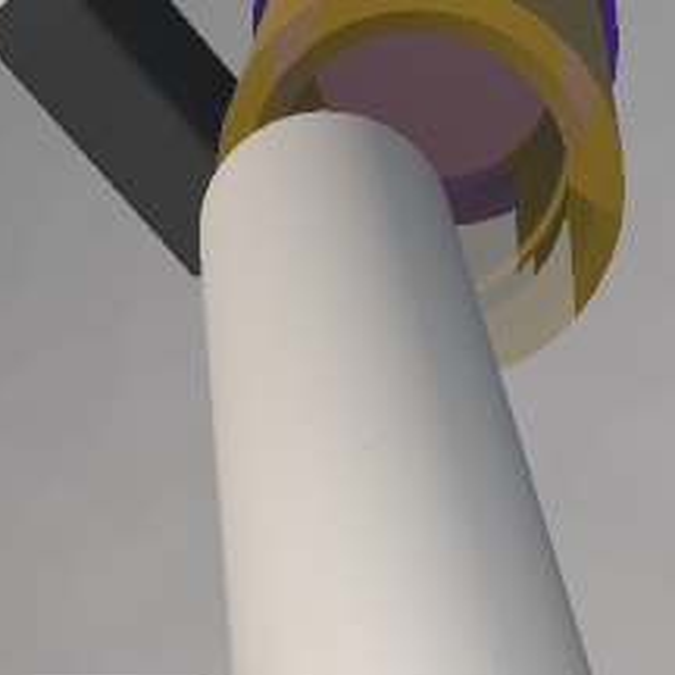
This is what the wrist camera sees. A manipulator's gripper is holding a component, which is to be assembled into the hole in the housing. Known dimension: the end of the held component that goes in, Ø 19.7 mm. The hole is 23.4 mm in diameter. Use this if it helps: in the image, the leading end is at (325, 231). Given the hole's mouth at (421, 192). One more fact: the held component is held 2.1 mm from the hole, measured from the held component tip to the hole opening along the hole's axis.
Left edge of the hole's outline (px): (273, 164)
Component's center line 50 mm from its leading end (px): (392, 583)
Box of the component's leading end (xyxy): [211, 119, 437, 335]
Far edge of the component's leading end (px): (310, 334)
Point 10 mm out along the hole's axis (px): (417, 237)
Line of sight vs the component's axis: 24.0°
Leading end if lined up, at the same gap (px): (420, 202)
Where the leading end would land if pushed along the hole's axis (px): (327, 222)
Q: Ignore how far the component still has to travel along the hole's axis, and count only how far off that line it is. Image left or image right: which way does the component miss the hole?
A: Image left
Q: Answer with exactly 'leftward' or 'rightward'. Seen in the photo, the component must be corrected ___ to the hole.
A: rightward
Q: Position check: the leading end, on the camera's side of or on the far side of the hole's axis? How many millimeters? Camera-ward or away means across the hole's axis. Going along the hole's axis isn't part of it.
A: Far side, 4 mm
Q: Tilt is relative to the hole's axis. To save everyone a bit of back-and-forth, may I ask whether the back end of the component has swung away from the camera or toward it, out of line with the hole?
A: Away
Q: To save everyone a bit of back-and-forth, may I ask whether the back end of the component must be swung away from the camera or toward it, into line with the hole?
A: Toward
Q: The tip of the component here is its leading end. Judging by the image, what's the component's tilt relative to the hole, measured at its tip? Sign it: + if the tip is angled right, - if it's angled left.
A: -9.0°
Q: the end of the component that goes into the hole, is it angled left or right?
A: left
